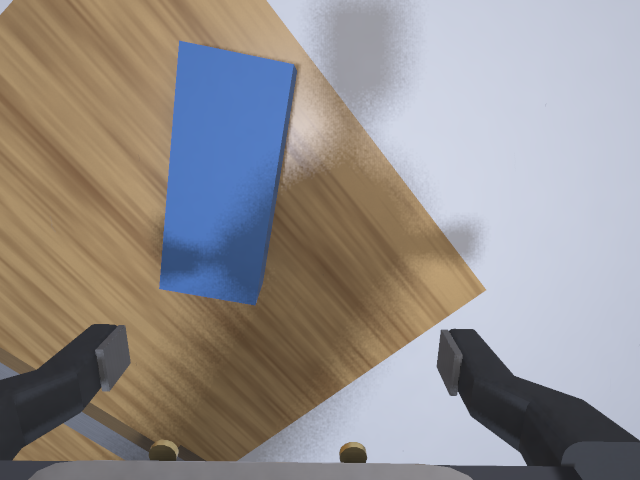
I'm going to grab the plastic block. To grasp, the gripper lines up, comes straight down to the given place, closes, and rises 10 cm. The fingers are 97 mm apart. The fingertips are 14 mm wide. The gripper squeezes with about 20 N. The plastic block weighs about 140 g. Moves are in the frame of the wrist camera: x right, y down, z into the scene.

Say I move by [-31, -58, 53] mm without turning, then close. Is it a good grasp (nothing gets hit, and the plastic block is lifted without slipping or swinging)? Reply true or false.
false

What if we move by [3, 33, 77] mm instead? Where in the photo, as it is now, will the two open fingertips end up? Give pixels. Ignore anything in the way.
[207, 369] and [400, 371]

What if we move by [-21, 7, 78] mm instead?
[159, 318] and [352, 320]

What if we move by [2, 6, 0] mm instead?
[135, 362] and [444, 366]

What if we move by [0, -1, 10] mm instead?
[143, 332] and [430, 335]

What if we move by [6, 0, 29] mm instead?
[181, 324] and [433, 328]

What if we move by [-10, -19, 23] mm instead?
[131, 275] and [393, 279]

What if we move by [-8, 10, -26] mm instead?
[44, 410] and [435, 414]

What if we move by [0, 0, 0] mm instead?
[128, 344] and [438, 348]
